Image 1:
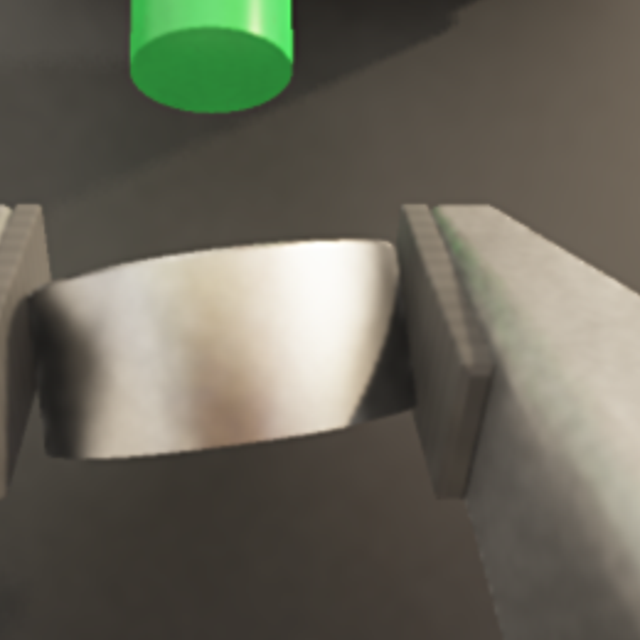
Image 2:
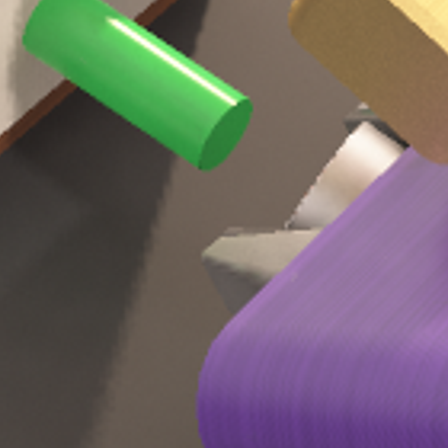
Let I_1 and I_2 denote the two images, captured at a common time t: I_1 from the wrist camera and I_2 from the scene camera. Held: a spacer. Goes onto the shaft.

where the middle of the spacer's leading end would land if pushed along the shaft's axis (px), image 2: (225, 138)
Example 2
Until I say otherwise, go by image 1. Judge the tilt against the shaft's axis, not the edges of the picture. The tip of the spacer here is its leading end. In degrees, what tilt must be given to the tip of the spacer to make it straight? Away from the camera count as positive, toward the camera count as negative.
+12°
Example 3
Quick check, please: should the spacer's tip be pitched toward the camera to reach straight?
No
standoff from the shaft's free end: 16.9 mm
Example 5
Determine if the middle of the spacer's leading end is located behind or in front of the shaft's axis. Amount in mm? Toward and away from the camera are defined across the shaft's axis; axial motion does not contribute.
behind, 0.7 mm
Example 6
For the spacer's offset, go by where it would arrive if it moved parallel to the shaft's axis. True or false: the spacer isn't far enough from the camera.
False
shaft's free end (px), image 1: (211, 73)
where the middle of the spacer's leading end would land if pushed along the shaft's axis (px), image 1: (211, 77)
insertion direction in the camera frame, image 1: [0.00, -0.97, 0.26]
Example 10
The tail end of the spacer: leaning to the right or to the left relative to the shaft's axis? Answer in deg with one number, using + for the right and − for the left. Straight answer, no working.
8
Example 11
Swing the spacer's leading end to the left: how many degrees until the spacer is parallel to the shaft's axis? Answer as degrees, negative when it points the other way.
-8
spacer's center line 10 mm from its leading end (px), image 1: (228, 401)
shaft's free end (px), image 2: (225, 135)
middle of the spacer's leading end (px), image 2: (311, 196)
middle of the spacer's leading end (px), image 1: (211, 273)
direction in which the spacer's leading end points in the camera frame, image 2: [-0.82, -0.57, 0.09]
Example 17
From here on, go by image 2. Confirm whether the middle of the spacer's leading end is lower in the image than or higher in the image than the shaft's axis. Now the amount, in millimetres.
lower, 0.4 mm
